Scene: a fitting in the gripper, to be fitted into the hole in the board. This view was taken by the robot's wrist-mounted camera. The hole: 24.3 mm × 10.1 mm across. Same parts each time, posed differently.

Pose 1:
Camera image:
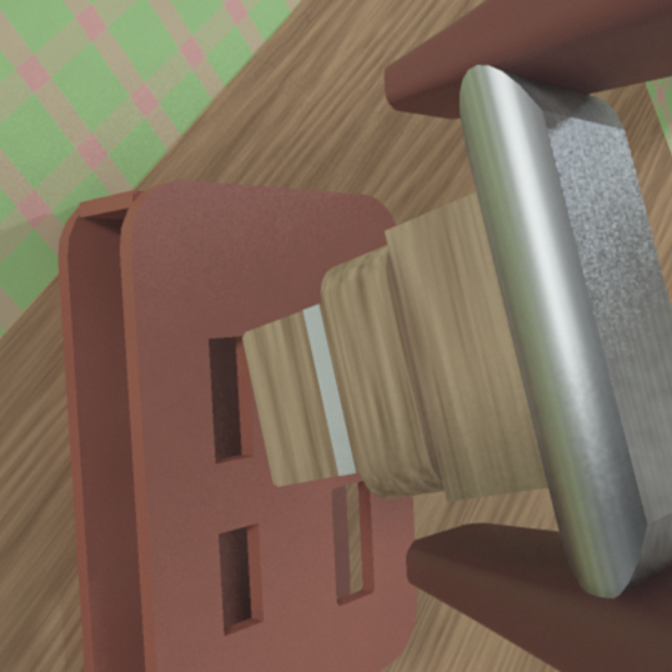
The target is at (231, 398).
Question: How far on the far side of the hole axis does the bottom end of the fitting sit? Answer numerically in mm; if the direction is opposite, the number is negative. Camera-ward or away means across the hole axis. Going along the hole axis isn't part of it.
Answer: -18
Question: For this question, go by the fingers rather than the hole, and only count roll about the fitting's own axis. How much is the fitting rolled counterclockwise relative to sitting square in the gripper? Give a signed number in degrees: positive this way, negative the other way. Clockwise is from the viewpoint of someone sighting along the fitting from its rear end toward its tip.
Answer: 0
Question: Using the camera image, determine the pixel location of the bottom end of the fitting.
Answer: (279, 406)
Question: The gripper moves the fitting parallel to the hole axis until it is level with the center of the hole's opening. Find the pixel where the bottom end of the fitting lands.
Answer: (156, 399)

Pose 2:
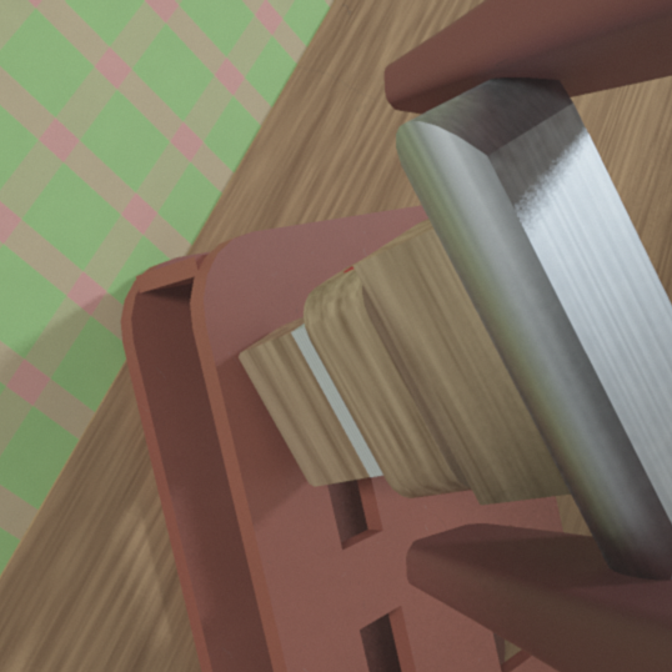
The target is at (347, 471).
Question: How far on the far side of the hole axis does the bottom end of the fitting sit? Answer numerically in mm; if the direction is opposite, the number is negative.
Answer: -13
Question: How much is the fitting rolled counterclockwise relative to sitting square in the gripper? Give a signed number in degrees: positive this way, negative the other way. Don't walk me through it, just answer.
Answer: 23
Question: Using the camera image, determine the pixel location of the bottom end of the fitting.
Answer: (293, 406)
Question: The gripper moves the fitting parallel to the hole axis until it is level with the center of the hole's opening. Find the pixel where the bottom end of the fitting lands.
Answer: (285, 407)

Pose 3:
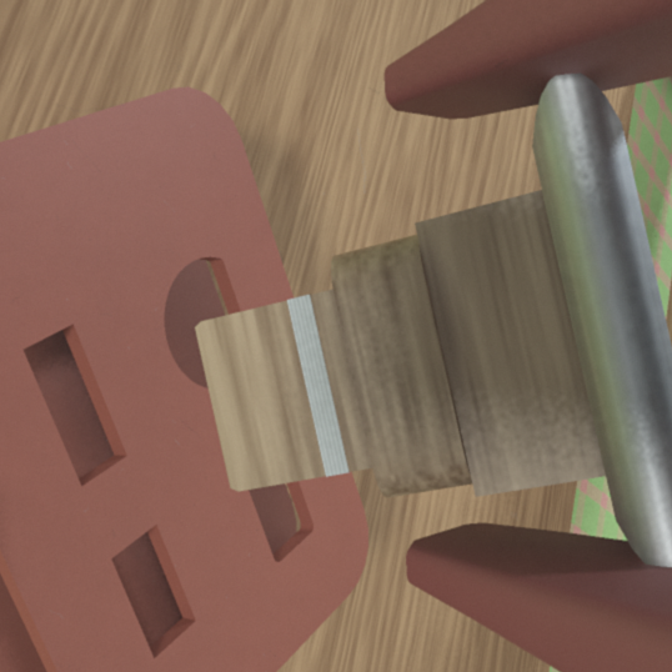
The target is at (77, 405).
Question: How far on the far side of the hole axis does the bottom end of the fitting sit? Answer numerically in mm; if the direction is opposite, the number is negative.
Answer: 5
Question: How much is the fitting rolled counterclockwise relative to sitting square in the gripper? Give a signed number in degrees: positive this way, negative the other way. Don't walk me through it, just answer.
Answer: 0
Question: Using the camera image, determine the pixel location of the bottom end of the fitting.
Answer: (225, 404)
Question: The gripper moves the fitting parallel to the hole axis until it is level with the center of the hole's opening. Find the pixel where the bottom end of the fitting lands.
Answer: (105, 404)

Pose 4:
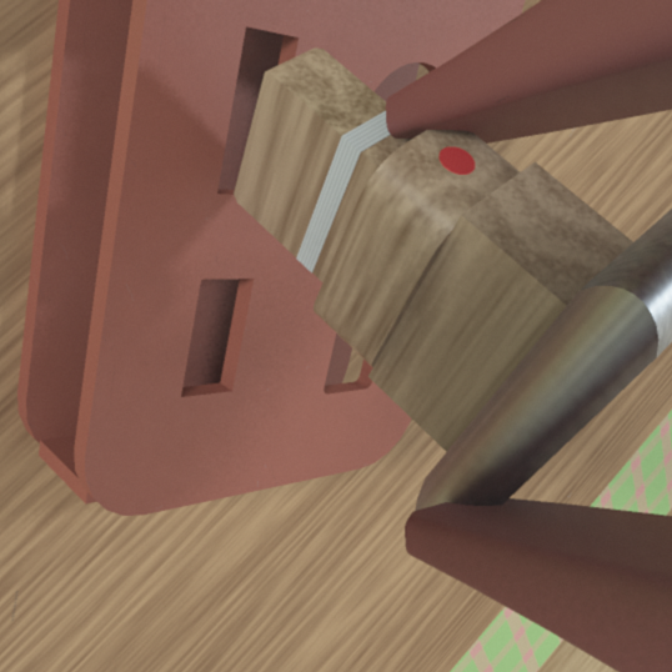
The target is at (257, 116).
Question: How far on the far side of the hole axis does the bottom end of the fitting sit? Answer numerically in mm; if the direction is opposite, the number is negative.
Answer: -4
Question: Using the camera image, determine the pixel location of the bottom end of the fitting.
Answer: (271, 124)
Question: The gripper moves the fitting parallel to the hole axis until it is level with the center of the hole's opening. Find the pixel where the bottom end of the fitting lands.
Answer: (234, 113)

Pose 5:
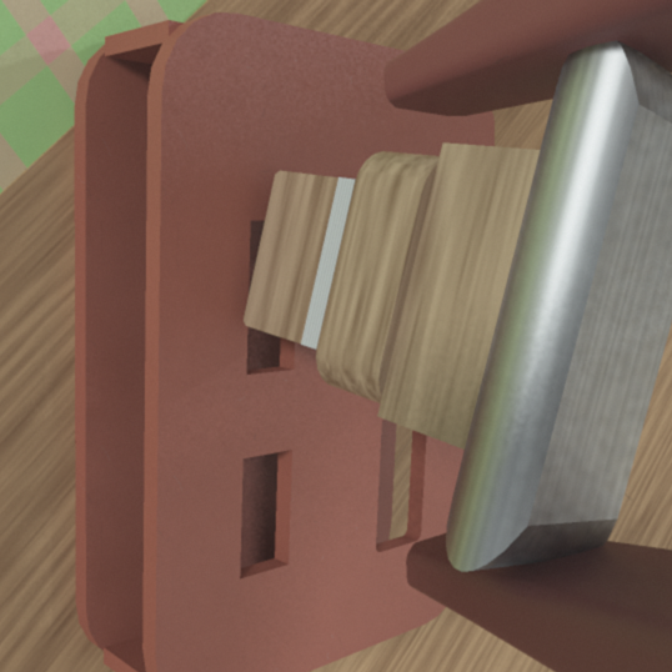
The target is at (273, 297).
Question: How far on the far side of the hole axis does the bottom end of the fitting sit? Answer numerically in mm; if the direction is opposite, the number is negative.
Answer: -1
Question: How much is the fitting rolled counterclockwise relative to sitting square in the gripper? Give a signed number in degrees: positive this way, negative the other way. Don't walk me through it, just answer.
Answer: -9
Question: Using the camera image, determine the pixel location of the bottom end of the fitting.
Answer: (281, 253)
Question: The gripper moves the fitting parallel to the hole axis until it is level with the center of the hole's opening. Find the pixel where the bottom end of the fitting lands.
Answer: (272, 252)
